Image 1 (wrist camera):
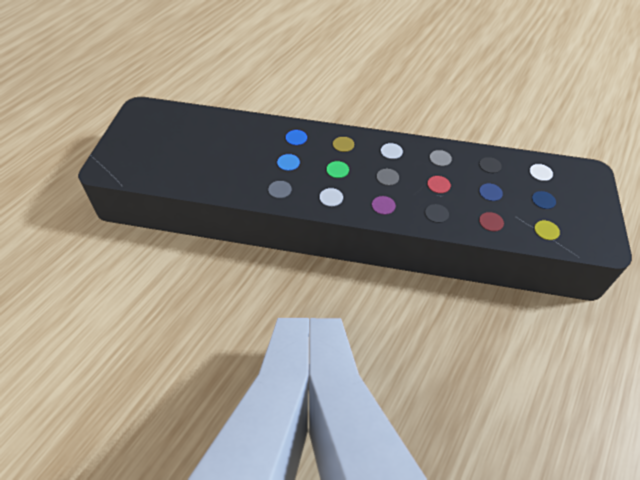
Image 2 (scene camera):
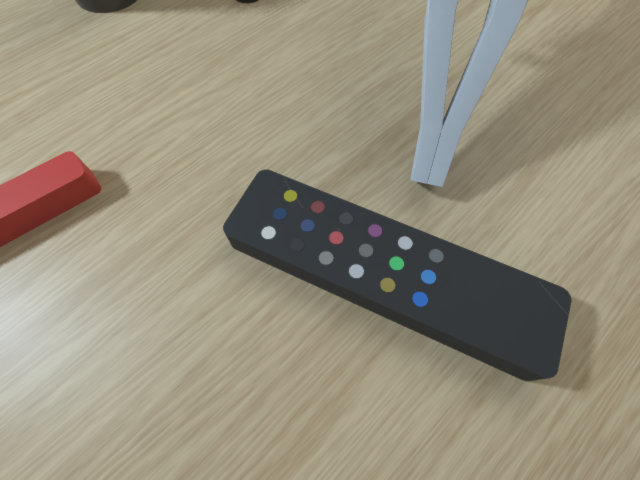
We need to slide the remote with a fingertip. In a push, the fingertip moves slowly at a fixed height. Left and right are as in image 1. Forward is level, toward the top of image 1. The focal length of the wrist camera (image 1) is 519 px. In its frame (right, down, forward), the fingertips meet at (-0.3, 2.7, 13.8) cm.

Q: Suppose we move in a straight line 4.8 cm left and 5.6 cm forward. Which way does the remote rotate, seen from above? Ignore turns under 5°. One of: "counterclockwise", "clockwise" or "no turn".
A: clockwise

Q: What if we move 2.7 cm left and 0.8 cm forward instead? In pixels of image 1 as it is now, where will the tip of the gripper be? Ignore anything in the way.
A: (211, 316)

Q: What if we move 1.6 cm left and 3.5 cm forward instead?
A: (256, 236)
